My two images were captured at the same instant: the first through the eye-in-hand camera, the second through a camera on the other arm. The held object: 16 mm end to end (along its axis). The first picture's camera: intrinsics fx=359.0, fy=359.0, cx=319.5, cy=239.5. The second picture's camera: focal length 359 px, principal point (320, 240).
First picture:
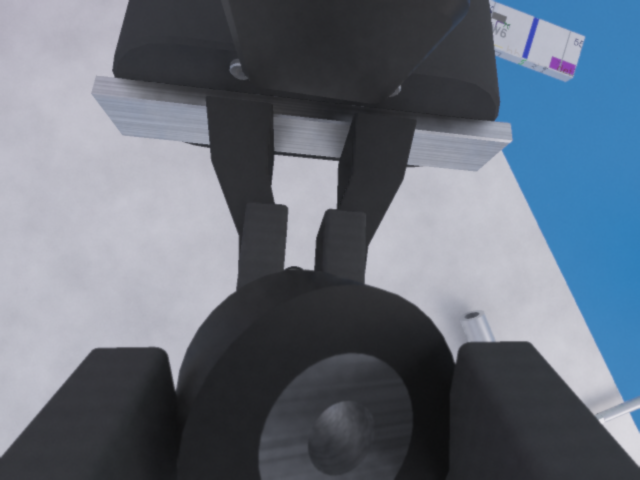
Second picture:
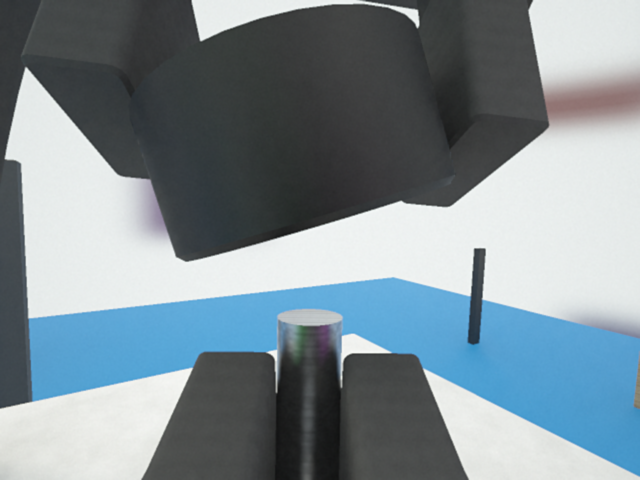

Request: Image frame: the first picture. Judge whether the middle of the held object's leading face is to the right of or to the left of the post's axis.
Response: Left

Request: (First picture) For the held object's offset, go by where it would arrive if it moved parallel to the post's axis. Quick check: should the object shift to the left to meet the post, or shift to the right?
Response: It should shift to the right.

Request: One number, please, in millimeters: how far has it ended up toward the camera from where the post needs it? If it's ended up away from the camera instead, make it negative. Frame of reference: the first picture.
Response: -1.6 mm

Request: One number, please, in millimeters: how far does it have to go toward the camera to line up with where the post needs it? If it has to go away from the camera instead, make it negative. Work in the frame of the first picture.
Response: +1.6 mm

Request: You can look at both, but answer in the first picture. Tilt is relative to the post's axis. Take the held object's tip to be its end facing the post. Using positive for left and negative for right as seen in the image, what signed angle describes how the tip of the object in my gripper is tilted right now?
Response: 17.7°

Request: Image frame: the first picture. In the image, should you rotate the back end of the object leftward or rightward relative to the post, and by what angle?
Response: Leftward, 17.7°
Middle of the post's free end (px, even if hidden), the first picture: (298, 343)
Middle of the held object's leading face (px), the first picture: (295, 380)
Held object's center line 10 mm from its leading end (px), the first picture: (320, 410)
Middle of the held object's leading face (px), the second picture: (317, 221)
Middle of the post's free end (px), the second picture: (310, 316)
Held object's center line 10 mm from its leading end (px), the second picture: (294, 144)
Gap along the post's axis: 11.8 mm
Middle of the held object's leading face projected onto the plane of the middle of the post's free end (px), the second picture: (315, 313)
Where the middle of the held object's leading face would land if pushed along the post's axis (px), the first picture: (294, 352)
